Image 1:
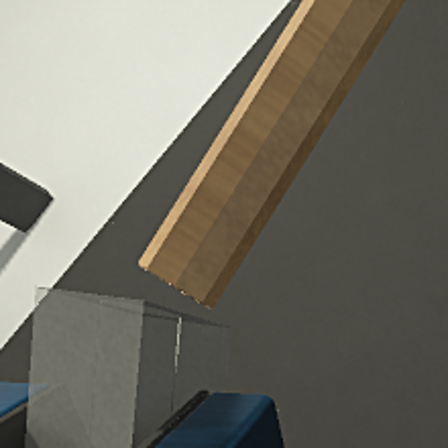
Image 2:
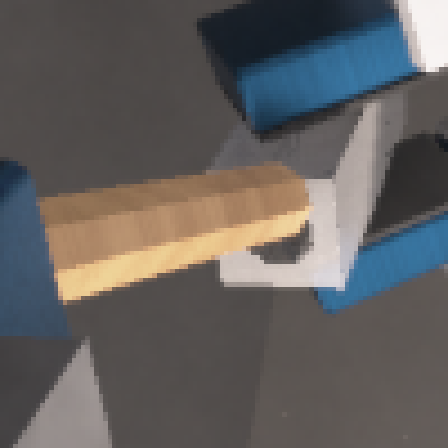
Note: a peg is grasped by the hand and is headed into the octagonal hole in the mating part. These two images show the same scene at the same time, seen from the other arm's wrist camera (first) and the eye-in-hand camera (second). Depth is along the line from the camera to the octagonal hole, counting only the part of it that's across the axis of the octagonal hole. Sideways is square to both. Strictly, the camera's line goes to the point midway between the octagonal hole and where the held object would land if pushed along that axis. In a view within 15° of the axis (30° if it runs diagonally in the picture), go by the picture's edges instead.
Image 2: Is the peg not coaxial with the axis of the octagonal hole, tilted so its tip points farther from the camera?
Yes
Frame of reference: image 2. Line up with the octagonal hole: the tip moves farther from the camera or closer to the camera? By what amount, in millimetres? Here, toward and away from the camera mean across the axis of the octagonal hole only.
5.4 mm farther
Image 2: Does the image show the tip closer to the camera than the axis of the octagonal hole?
Yes
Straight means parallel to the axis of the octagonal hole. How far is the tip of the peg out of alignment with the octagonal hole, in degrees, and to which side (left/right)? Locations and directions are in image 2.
19 degrees, right
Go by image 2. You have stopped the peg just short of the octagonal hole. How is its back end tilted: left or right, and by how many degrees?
Left, 19°
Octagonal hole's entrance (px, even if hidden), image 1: (141, 309)
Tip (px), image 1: (175, 288)
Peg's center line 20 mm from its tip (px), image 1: (267, 141)
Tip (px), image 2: (275, 200)
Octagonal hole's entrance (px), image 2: (275, 233)
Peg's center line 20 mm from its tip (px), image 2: (179, 222)
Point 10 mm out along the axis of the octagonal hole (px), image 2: (252, 280)
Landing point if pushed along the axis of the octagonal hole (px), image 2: (281, 189)
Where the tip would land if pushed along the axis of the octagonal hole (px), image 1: (173, 311)
